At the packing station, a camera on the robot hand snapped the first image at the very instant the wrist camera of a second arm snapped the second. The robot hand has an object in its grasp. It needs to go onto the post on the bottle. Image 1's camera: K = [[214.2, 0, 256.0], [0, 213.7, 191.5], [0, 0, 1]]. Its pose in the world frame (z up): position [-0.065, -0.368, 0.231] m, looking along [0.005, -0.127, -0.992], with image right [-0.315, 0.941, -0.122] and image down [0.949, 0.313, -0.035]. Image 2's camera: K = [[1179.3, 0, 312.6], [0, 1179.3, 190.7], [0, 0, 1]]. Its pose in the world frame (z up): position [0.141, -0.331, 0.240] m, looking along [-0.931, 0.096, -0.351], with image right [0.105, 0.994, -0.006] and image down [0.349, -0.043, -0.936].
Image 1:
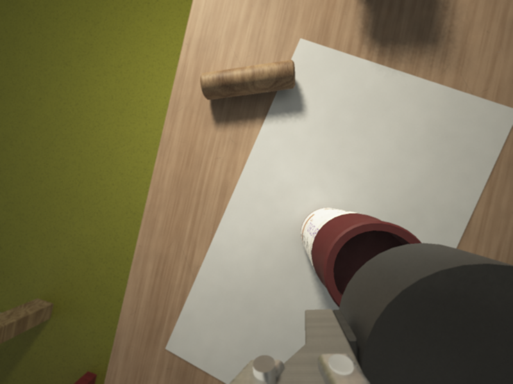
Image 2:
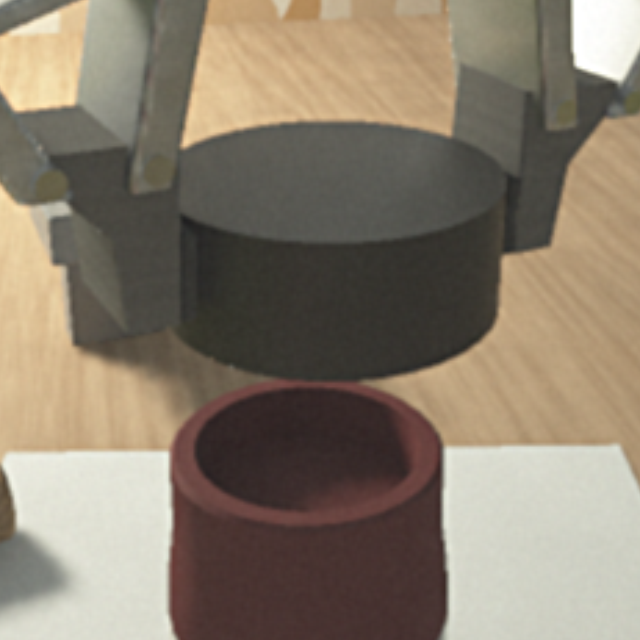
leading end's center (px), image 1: (426, 329)
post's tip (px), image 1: (378, 273)
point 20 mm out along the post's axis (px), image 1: (400, 291)
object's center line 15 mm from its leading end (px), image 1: (464, 364)
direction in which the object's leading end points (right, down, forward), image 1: [0.12, 0.03, 0.99]
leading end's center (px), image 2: (330, 298)
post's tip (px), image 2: (306, 443)
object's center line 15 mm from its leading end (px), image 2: (330, 216)
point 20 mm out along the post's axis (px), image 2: (305, 347)
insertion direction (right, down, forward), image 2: [0.01, 0.94, 0.35]
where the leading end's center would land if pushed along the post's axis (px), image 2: (330, 461)
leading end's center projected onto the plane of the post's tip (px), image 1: (381, 288)
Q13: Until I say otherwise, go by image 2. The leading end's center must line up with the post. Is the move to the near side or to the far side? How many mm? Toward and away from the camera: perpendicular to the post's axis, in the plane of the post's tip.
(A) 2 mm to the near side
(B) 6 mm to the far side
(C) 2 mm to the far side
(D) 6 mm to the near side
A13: B
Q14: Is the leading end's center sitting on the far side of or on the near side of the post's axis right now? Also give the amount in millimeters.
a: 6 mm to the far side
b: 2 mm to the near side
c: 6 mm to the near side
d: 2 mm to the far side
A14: c
